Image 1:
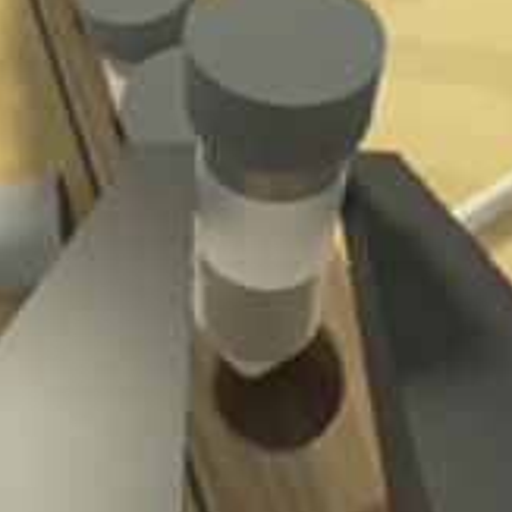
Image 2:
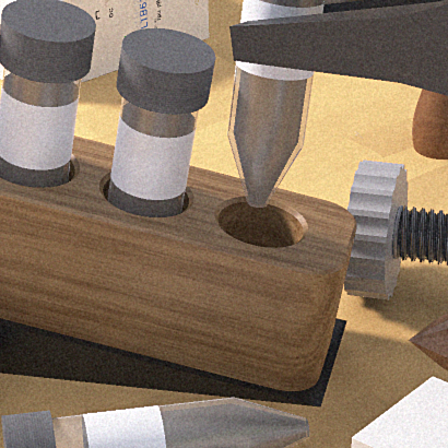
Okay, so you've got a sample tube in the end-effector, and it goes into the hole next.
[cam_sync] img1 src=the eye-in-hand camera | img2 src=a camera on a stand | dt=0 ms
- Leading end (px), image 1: x=250, y=361
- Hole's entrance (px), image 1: x=278, y=377
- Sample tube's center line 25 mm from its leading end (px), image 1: x=259, y=275
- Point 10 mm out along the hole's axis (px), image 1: x=276, y=354
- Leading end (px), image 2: x=256, y=204
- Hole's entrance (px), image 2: x=261, y=221
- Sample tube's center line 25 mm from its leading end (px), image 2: x=269, y=111
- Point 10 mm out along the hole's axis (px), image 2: x=268, y=188
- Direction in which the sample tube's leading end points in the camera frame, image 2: [-0.15, 0.88, 0.44]
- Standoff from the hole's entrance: 0.72 cm
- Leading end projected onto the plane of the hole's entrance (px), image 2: x=252, y=227
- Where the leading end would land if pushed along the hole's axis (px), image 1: x=253, y=378
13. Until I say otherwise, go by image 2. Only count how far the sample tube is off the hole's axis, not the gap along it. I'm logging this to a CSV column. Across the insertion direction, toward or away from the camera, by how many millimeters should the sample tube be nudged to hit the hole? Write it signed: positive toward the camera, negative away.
-3.9
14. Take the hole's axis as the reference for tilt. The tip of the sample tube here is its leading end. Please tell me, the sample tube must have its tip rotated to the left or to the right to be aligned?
To the left.
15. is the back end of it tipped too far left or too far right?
left
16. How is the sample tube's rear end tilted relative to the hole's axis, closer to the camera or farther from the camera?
Farther
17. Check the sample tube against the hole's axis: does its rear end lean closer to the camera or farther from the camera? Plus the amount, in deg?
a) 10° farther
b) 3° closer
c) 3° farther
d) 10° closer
a
